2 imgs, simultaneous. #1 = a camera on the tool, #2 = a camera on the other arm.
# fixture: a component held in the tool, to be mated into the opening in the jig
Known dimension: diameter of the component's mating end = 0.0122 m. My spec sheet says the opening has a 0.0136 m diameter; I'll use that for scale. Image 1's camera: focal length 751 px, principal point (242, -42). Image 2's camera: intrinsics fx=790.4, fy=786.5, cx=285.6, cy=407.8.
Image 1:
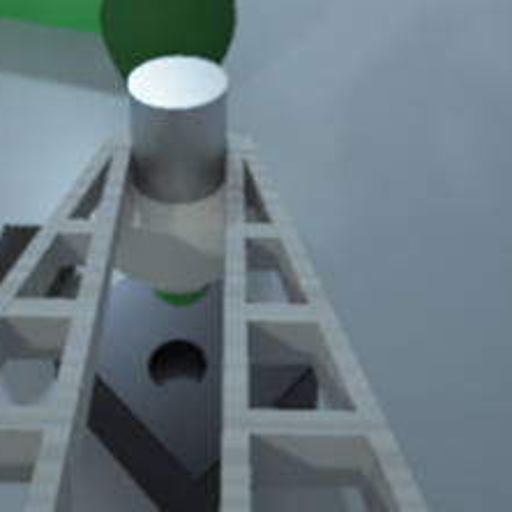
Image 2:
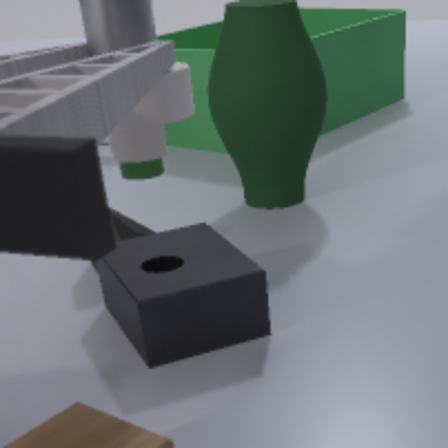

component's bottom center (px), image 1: (181, 284)
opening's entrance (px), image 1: (177, 364)
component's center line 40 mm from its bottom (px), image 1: (178, 120)
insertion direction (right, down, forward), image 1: [-0.04, 0.92, 0.40]
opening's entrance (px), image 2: (162, 264)
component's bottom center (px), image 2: (142, 174)
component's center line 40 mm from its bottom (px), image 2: (118, 20)
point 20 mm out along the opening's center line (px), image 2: (152, 201)
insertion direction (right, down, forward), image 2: [0.06, 0.84, 0.55]
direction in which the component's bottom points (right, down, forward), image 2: [0.07, 0.86, 0.50]
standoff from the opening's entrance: 29.4 mm
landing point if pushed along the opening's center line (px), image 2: (158, 269)
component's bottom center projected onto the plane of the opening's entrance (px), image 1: (180, 381)
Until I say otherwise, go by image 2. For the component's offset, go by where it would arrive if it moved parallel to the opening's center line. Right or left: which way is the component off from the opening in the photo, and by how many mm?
Left, 1.4 mm
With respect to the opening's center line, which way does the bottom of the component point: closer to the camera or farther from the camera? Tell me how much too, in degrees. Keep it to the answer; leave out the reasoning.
closer, 3 degrees
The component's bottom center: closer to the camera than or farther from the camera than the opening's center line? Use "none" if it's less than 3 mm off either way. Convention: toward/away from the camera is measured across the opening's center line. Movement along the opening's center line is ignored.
closer
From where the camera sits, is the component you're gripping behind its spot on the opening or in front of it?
In front
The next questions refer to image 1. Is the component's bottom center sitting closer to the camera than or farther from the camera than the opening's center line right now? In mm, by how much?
closer, 4.3 mm
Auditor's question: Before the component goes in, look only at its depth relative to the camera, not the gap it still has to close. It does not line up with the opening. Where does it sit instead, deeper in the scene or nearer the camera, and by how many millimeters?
Nearer the camera, 4.3 mm
